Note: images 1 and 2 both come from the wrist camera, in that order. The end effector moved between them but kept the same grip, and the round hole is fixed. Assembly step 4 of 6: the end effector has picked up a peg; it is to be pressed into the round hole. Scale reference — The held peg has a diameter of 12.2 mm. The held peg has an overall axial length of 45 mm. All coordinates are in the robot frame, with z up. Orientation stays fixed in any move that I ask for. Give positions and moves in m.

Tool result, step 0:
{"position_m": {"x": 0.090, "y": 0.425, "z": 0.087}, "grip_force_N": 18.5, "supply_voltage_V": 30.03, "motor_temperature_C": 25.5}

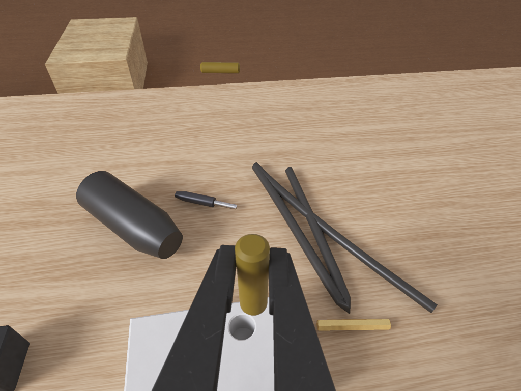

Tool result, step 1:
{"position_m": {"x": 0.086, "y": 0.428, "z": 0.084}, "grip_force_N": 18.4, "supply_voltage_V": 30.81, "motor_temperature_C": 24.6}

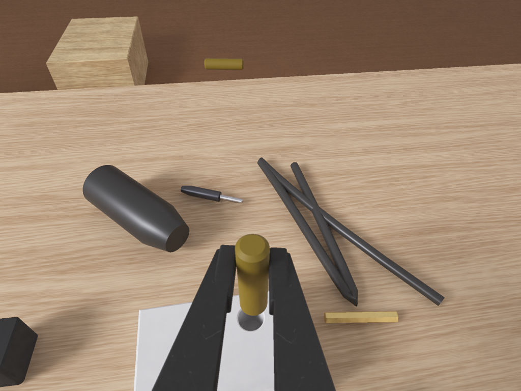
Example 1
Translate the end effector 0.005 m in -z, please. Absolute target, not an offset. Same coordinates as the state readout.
{"x": 0.086, "y": 0.428, "z": 0.079}
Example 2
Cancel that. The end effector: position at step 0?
{"x": 0.090, "y": 0.425, "z": 0.087}
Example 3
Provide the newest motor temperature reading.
24.6 C
